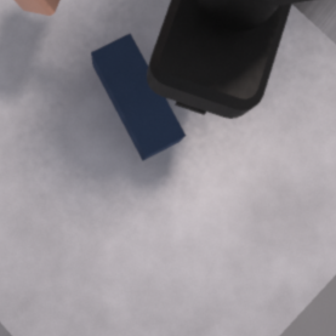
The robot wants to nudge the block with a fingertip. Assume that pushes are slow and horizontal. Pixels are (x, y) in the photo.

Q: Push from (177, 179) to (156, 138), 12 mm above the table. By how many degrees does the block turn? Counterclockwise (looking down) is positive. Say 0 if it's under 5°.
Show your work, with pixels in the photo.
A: In the photo, it goes mostly up.
The center of mass is at (136, 98).
The push's line passes through the center of mass.
Pushing up, through the center of mass, slides it with almost no turn.
Answer: 0
